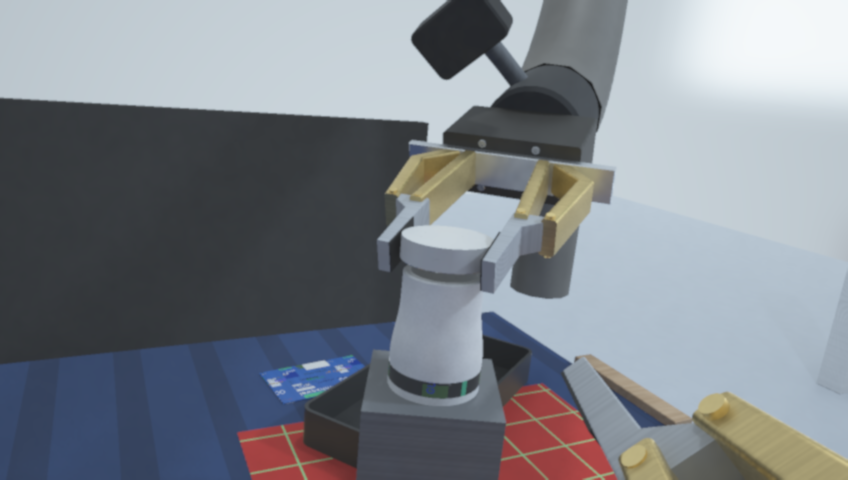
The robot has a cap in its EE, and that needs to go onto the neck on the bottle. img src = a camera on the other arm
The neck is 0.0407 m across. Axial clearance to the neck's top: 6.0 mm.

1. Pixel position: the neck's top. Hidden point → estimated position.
(444, 271)
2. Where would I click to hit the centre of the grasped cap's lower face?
(445, 260)
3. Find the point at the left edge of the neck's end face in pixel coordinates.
(405, 267)
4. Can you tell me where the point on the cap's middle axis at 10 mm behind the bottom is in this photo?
(447, 240)
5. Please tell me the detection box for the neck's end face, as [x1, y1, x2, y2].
[405, 260, 483, 284]
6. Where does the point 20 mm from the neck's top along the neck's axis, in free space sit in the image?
(448, 232)
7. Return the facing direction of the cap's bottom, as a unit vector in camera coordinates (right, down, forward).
[-0.09, 0.96, 0.25]
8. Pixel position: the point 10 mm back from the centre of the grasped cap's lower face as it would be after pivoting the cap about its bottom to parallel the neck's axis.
(447, 240)
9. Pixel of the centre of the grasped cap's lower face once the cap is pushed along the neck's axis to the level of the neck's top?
(444, 271)
